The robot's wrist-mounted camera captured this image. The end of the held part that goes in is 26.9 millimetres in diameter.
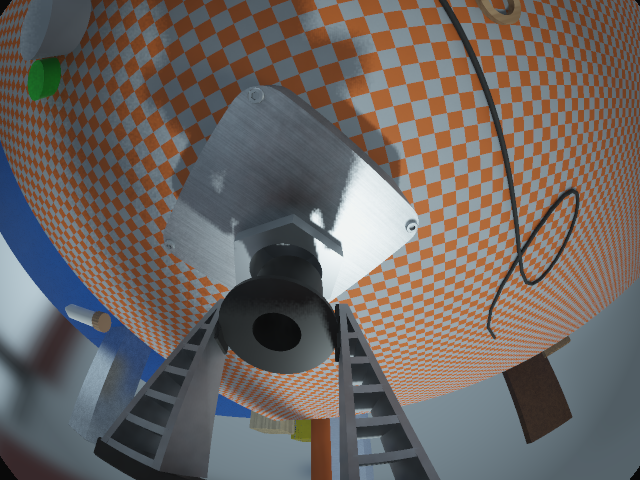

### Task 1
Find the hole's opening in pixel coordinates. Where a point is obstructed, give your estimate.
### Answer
(285, 273)
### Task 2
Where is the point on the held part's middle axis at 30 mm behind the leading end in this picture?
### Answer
(276, 332)
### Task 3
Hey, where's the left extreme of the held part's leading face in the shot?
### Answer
(257, 280)
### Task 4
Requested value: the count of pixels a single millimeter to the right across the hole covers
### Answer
2.4
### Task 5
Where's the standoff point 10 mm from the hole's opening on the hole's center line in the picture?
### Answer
(283, 290)
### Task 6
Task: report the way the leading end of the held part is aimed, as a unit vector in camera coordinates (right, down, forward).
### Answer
[0.00, -0.27, 0.96]
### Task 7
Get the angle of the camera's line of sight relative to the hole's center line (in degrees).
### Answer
44 deg
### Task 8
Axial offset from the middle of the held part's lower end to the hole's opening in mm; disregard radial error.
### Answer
6.1 mm
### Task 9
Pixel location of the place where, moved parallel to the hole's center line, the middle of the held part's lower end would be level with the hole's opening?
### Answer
(290, 276)
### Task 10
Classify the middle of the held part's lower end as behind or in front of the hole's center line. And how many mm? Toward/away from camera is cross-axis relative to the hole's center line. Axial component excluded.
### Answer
Behind, 1.3 mm
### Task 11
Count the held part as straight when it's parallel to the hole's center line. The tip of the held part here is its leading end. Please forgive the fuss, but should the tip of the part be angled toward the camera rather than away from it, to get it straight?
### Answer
Yes
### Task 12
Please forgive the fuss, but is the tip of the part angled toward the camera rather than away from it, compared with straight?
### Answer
No
